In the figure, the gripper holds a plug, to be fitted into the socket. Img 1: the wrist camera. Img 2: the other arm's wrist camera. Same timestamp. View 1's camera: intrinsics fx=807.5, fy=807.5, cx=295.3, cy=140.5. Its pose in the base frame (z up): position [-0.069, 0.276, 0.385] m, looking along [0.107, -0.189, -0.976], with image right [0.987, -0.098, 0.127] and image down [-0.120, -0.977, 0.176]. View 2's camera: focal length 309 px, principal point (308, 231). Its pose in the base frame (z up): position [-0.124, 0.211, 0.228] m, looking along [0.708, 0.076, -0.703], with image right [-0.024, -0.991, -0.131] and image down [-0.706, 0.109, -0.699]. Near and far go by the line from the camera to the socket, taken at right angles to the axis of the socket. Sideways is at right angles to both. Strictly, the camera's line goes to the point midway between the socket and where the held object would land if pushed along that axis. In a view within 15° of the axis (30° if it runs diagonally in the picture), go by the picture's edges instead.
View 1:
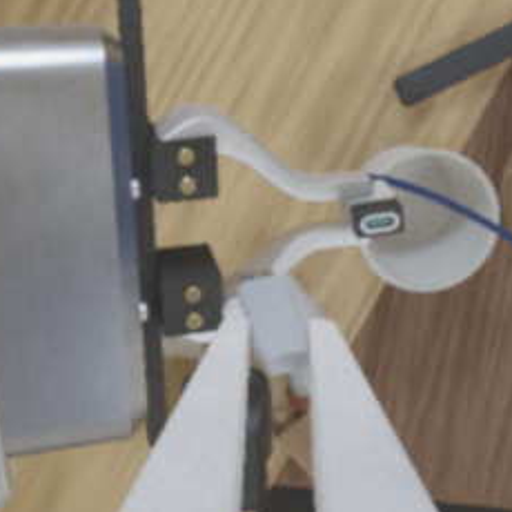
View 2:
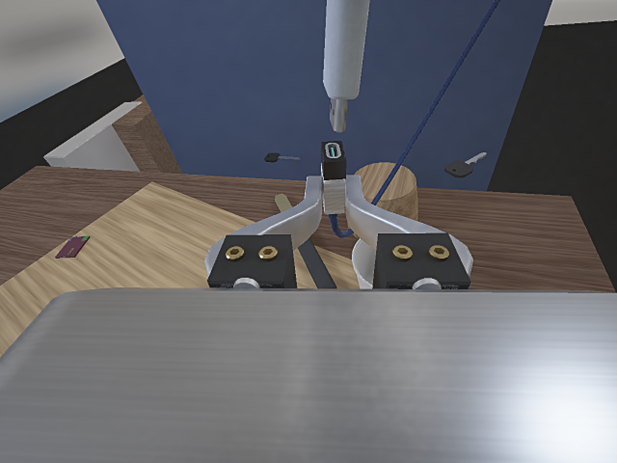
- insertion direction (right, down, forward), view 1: [-0.13, -0.25, 0.96]
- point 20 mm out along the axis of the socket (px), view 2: (333, 94)
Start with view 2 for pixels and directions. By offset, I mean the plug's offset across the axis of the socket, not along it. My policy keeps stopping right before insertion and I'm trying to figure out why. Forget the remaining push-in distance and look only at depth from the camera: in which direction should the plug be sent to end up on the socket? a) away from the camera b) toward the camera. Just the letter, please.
a
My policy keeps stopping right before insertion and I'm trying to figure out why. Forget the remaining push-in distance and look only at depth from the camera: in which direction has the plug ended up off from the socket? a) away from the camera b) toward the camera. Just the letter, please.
b
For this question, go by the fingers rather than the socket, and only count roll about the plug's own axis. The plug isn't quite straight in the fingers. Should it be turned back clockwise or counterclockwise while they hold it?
It should be turned back clockwise, 9 degrees.
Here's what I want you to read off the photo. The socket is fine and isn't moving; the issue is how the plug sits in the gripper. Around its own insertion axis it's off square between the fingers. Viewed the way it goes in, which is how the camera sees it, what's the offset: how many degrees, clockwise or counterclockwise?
9 degrees counterclockwise
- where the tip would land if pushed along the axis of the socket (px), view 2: (335, 220)
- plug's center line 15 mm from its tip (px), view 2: (343, 44)
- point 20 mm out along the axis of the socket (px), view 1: (397, 249)
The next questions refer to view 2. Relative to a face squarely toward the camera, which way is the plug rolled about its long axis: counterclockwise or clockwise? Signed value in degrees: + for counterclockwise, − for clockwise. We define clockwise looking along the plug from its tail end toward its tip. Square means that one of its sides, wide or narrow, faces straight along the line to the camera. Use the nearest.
+10
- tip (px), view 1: (257, 274)
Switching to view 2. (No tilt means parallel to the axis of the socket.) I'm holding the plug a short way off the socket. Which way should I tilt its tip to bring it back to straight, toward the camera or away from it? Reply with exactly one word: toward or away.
away
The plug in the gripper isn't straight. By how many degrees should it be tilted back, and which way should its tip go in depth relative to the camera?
4°, tip away from the camera
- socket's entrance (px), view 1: (380, 223)
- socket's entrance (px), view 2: (332, 150)
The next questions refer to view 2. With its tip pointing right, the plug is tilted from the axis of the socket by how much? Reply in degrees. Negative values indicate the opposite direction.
-4
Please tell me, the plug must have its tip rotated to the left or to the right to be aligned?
To the right.
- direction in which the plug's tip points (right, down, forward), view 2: [-0.02, 0.75, 0.66]
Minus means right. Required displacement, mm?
1 mm
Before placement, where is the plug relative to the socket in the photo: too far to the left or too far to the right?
It's too far to the right.
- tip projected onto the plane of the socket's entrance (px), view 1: (248, 233)
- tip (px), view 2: (337, 124)
